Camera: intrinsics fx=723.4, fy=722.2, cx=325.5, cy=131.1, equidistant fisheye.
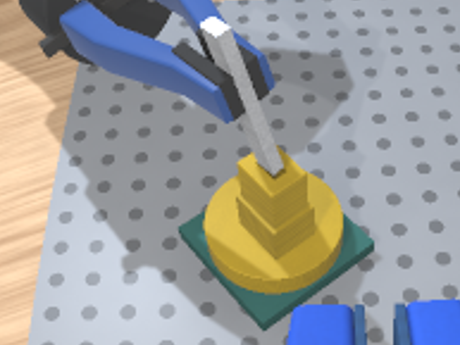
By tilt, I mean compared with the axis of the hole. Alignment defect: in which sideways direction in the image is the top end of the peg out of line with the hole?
Left
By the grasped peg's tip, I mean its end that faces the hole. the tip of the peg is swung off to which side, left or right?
right
